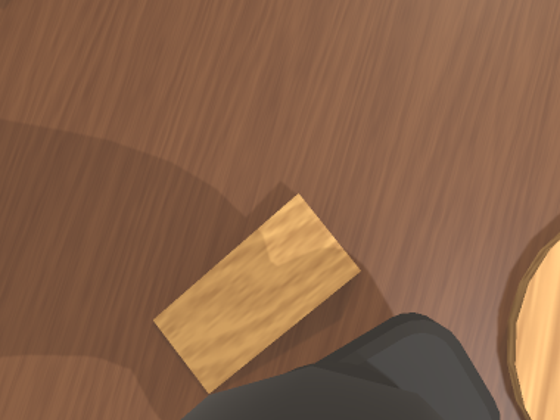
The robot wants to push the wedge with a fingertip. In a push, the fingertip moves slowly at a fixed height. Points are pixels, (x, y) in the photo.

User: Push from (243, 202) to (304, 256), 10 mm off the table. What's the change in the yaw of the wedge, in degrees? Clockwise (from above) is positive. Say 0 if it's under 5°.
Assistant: 24
